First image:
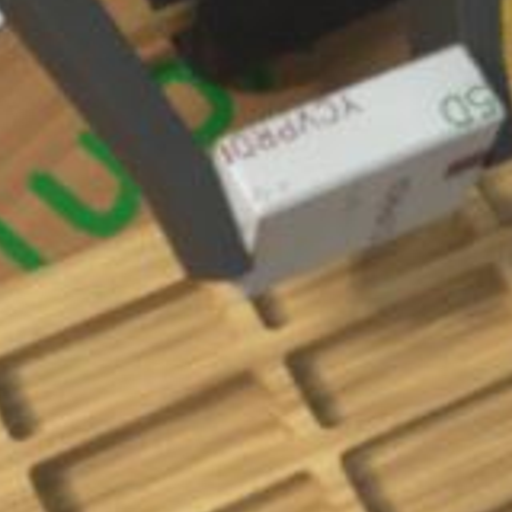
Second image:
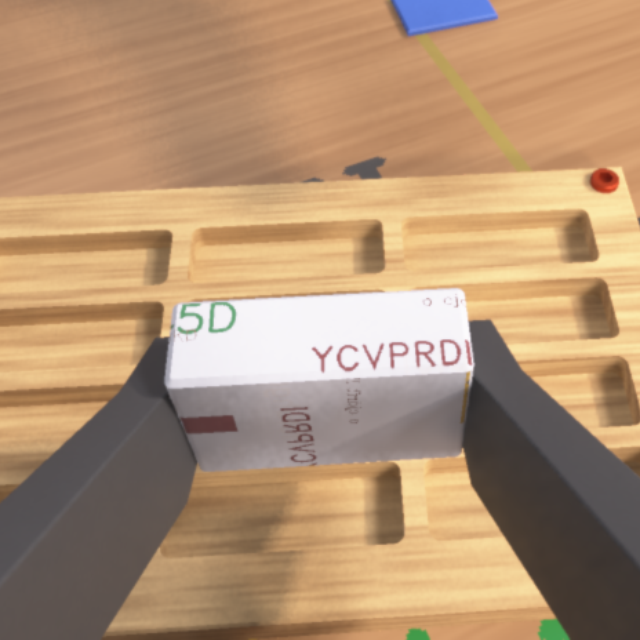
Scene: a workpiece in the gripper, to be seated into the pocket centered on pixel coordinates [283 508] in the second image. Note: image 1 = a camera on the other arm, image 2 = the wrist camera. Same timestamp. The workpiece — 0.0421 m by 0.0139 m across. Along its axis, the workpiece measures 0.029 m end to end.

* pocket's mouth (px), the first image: (356, 250)
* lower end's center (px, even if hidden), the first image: (335, 220)
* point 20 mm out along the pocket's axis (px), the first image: (375, 197)
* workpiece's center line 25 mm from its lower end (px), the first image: (359, 140)
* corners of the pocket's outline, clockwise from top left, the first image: (226, 260), (440, 170), (483, 240), (267, 334)
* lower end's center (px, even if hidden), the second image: (331, 427)
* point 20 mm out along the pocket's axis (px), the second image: (271, 460)
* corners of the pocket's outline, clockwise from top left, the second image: (167, 474), (399, 460), (405, 543), (158, 559)
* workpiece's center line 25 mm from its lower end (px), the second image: (321, 348)
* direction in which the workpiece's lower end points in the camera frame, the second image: [0.00, 0.62, 0.78]
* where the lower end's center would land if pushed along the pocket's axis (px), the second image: (338, 489)
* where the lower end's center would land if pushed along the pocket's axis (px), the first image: (313, 285)
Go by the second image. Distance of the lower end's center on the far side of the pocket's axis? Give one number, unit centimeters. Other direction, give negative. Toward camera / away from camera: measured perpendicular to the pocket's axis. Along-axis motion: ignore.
+0.12
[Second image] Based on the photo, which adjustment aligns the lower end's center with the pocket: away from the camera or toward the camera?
toward
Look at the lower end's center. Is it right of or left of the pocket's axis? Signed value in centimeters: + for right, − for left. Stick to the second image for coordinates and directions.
+1.06
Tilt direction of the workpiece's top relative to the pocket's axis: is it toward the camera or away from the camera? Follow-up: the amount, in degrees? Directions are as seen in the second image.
toward, 0.9°
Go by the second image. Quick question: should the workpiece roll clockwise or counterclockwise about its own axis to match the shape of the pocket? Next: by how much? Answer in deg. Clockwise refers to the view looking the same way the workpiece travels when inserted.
counterclockwise, 0.1°
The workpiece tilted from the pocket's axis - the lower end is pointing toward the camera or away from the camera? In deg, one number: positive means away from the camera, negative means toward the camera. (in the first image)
-0.7
